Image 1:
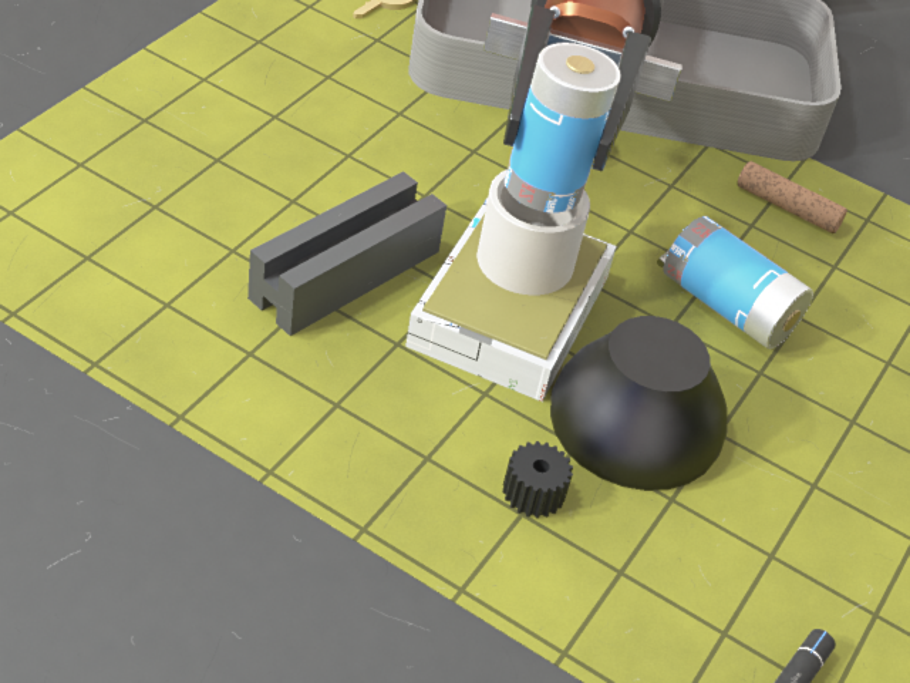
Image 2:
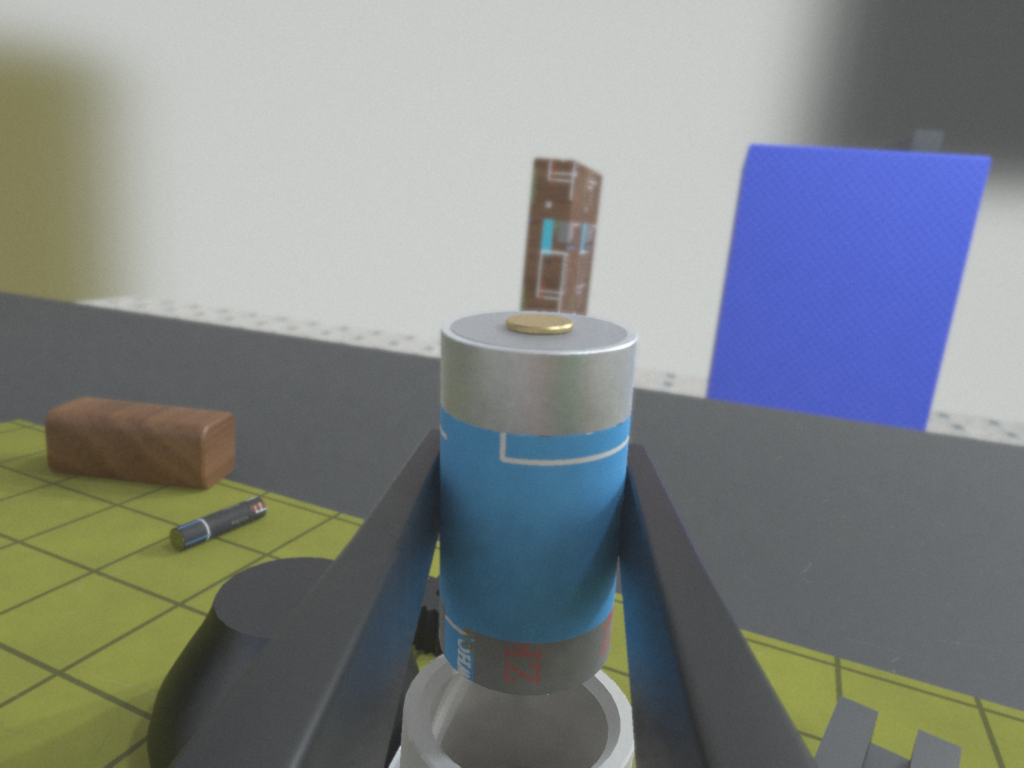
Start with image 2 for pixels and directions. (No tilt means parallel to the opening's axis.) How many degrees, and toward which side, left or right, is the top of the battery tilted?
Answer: 2.9 degrees, left

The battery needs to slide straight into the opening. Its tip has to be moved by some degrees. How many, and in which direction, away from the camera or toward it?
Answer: 3.4 degrees, toward the camera.

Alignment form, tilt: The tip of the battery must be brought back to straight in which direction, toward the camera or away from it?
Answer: The tip must be brought back 3.4° toward the camera.

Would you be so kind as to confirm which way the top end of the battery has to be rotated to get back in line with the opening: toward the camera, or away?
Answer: Away

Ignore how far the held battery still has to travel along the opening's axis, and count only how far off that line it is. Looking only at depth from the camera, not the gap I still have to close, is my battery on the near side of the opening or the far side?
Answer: It's on the far side.
